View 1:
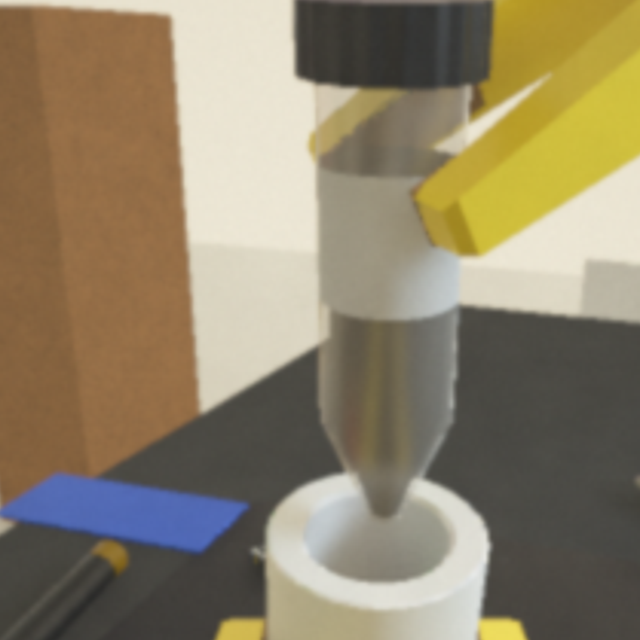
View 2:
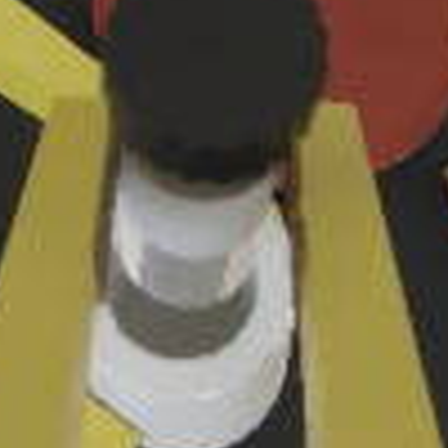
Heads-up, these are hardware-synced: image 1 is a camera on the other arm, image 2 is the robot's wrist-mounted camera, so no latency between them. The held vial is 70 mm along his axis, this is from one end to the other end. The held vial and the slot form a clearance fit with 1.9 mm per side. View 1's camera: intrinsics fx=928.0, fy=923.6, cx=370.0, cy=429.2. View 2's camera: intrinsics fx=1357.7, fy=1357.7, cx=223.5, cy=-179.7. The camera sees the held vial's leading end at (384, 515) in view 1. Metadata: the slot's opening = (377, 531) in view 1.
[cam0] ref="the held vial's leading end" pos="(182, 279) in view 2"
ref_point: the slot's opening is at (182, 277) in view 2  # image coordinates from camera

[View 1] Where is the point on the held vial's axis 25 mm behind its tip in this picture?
(387, 362)
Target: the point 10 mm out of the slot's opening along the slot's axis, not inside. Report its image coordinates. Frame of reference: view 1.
(380, 477)
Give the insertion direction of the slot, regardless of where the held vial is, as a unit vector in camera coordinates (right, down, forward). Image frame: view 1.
[-0.04, 0.86, 0.51]
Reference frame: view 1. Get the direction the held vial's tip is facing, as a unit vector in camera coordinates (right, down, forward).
[-0.01, 0.88, 0.47]
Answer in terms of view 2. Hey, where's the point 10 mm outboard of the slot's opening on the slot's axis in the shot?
(181, 253)
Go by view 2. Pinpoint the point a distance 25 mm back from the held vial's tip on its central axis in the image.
(191, 212)
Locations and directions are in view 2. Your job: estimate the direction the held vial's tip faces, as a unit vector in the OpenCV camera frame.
[-0.07, 0.60, 0.79]
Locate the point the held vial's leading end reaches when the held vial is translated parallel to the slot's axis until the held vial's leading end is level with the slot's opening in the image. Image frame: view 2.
(182, 285)
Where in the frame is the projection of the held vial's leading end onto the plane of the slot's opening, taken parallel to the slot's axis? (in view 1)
(383, 529)
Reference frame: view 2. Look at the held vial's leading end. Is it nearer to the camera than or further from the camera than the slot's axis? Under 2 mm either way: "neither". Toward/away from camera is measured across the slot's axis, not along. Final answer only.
neither
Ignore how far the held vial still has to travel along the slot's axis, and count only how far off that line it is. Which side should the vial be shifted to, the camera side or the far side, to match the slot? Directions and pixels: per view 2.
The far side, 1.1 mm.
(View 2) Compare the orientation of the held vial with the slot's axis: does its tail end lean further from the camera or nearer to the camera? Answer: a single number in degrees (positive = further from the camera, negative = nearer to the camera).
0
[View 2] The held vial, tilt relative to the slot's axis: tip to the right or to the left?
Left
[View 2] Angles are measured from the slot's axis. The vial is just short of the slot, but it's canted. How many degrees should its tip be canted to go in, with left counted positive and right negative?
-4°
